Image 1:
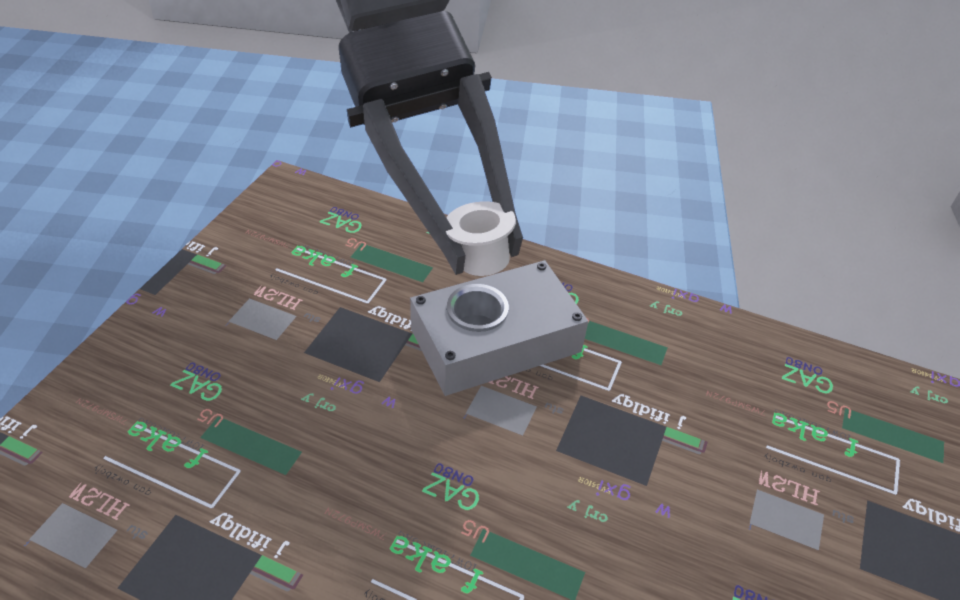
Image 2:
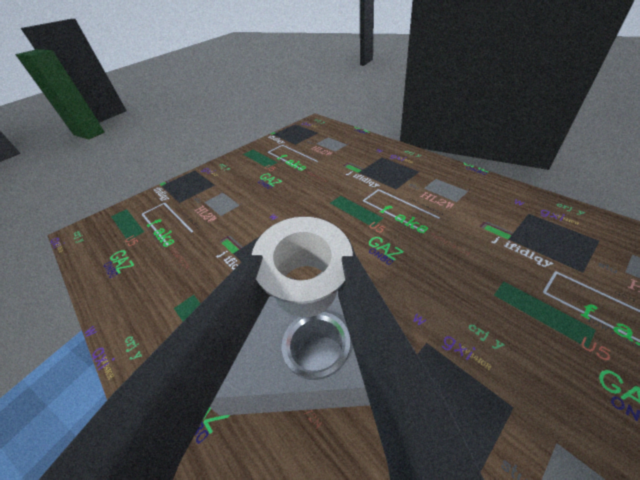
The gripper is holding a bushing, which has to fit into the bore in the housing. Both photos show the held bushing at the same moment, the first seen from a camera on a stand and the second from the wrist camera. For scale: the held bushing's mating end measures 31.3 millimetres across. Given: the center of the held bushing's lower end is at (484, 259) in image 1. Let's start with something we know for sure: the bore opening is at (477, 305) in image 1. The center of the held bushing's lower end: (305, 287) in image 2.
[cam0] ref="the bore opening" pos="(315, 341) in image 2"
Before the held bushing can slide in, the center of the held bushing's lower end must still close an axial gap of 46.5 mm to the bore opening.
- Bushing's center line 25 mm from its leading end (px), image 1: (480, 226)
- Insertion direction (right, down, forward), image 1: [-0.04, 0.70, 0.72]
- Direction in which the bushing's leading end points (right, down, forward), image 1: [0.10, 0.76, 0.64]
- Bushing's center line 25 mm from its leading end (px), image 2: (302, 259)
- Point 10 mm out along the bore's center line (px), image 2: (313, 333)
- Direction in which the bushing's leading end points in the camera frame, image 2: [-0.02, 0.61, 0.79]
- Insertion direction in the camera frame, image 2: [0.08, 0.72, 0.69]
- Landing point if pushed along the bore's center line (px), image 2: (316, 332)
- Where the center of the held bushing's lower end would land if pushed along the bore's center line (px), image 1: (480, 311)
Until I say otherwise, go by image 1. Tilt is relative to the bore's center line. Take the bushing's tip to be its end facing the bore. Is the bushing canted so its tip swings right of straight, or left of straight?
Right
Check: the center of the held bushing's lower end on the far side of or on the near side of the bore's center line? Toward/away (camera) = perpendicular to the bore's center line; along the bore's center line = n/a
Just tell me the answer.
Near side
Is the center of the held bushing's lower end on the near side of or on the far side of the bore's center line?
Near side
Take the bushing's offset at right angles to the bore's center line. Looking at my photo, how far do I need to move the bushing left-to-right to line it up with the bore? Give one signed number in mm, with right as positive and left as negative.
-2.2 mm
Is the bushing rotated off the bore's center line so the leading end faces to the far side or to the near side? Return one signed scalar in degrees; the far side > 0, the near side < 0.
-5
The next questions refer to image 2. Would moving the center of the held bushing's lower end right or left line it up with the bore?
Left
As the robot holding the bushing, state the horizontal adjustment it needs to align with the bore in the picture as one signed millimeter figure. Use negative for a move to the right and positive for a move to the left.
+1.7 mm
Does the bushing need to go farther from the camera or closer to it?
Closer to the camera, by 5.6 mm.
